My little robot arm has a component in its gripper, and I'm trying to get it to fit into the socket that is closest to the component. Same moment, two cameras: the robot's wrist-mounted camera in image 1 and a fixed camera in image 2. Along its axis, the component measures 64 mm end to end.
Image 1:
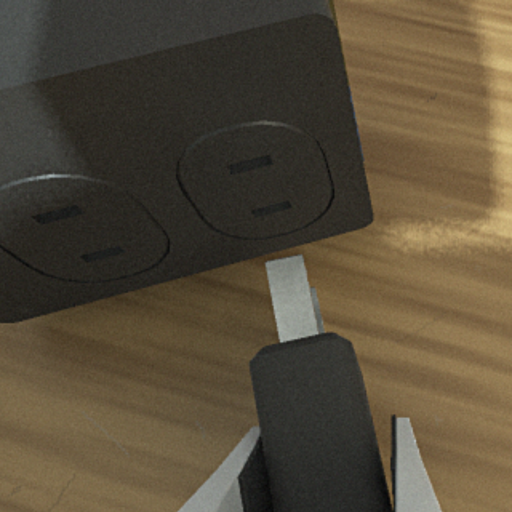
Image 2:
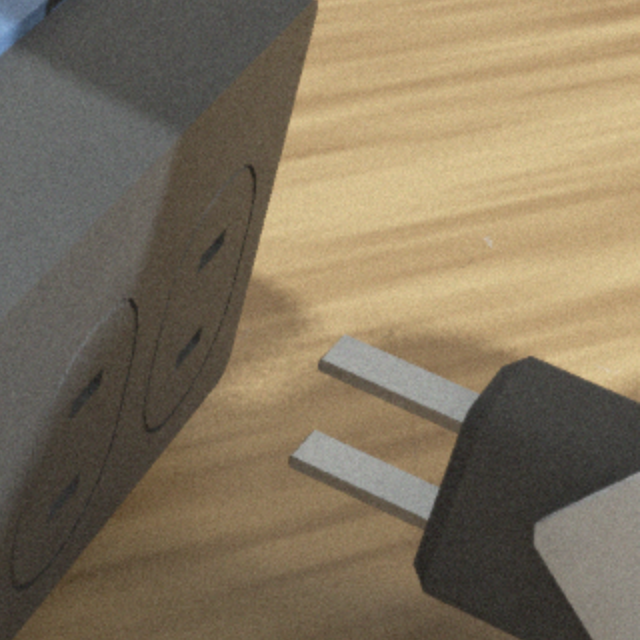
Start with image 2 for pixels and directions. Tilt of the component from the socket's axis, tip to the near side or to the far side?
far side

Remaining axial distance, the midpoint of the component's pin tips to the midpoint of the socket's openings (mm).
14.4 mm

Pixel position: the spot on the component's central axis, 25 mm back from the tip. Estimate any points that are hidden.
[535, 501]

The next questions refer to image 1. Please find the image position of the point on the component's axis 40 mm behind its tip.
[335, 492]

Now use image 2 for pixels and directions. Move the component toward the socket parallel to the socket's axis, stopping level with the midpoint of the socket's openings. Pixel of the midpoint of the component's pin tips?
[189, 349]

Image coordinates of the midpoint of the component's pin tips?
[313, 399]

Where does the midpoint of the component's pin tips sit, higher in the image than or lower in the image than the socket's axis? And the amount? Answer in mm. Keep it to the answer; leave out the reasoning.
lower, 5.3 mm

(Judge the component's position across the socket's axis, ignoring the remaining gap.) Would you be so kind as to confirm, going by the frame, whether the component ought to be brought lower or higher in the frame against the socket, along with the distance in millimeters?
Higher, 5.3 mm

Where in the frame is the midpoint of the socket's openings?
[199, 300]

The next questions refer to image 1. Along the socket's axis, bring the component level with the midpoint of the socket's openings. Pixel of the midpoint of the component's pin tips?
[275, 209]

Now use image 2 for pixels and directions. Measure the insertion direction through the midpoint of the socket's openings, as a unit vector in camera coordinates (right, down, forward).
[-0.86, -0.36, 0.37]

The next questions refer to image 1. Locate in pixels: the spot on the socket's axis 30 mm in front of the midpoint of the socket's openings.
[299, 340]

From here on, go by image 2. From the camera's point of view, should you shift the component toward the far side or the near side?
The near side

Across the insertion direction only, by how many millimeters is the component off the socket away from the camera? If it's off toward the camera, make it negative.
+4.2 mm

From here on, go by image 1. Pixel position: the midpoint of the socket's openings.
[261, 188]

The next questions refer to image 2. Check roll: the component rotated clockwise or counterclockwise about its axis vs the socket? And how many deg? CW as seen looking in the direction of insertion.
clockwise, 2°

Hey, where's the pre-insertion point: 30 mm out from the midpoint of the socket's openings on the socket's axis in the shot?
[467, 407]

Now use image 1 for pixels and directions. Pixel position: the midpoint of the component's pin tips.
[292, 275]

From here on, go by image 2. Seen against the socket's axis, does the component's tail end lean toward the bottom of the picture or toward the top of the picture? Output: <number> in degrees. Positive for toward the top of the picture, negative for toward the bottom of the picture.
-3
